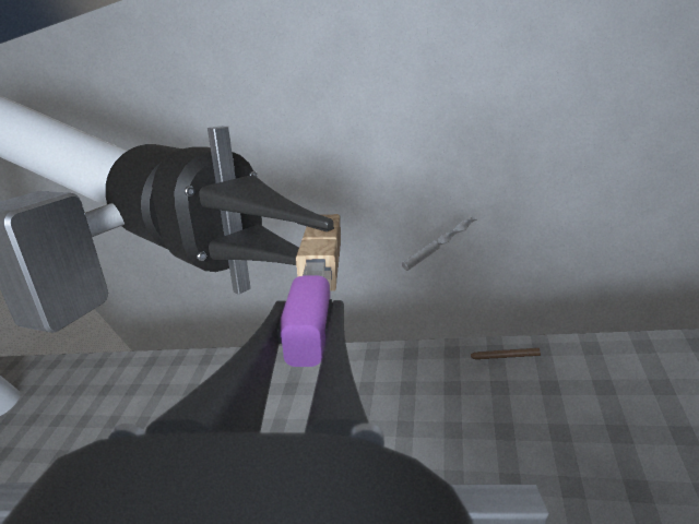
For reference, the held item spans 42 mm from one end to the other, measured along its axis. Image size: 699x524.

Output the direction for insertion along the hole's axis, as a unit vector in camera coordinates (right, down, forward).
[0.02, -0.42, 0.91]
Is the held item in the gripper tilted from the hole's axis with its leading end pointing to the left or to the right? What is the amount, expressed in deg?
0 degrees
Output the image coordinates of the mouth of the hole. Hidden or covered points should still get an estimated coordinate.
(316, 273)
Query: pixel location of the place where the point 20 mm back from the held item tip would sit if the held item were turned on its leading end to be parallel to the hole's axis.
(310, 304)
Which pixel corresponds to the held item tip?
(315, 276)
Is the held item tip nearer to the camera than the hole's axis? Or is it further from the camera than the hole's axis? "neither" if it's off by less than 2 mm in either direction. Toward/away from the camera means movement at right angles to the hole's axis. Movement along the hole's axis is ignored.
neither
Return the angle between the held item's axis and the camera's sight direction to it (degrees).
27
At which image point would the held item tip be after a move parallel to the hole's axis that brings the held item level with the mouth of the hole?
(316, 273)
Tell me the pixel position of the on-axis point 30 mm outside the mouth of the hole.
(307, 317)
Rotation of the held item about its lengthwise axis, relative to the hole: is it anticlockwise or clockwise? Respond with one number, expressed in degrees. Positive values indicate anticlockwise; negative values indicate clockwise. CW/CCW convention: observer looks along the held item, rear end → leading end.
0
